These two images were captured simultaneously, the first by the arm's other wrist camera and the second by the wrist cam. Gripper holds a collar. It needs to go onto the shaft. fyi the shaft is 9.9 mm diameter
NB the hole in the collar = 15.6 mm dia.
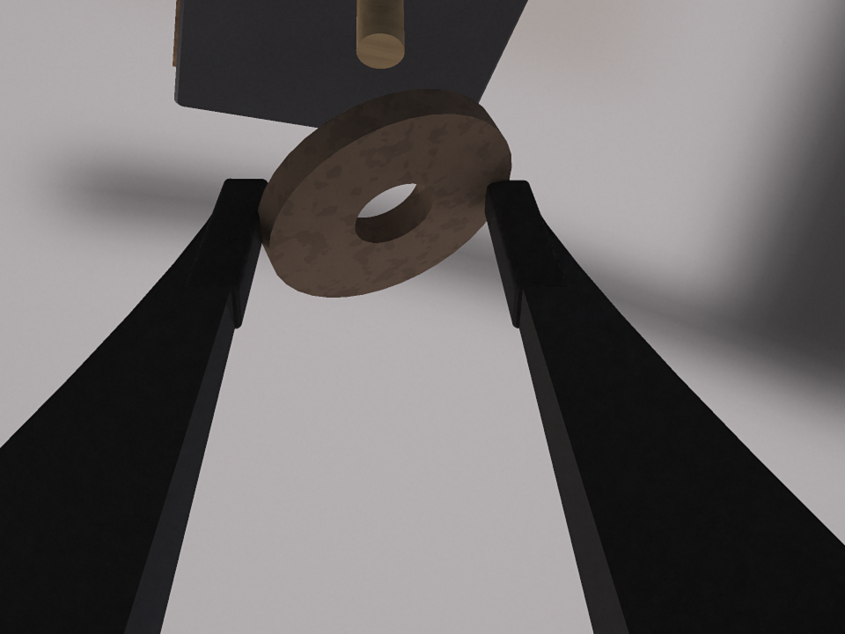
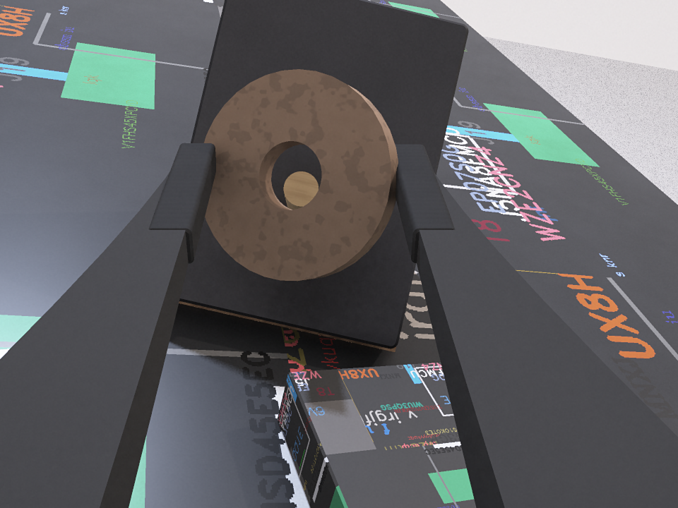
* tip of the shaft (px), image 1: (380, 51)
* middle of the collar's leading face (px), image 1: (380, 188)
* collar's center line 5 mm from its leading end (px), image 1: (391, 208)
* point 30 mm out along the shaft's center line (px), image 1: (380, 169)
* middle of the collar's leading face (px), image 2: (301, 177)
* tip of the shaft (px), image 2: (301, 188)
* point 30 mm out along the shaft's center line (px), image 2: (300, 174)
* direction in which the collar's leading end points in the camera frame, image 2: [0.35, -0.02, 0.93]
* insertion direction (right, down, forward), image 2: [-0.05, 0.03, 1.00]
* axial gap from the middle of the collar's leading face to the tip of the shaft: 36 mm
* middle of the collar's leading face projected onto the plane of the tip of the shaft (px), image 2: (301, 194)
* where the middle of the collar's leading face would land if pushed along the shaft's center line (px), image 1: (379, 46)
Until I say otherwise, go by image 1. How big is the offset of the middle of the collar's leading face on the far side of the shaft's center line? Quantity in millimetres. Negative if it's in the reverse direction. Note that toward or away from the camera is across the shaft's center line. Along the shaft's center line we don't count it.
-2
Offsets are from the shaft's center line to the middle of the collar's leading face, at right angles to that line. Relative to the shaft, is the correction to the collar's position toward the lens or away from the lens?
Away from the lens
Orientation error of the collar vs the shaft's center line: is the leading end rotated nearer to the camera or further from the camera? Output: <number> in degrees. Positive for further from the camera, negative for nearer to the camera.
+2
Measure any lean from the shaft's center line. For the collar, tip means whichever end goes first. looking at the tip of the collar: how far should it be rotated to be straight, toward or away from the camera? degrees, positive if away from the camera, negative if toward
-2°
